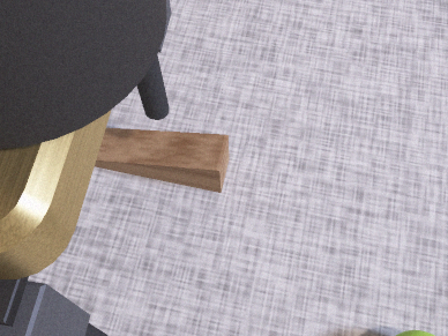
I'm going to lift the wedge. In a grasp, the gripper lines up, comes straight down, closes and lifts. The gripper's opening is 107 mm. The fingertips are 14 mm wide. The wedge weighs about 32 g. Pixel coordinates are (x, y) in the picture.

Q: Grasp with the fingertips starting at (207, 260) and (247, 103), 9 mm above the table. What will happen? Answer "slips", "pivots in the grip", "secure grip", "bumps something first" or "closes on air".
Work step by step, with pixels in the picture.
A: Way in: clear.
The fingers overlap it by 27 mm from their tips.
They meet a corner or a slope.
That's too steep for friction to hold.
Answer: slips
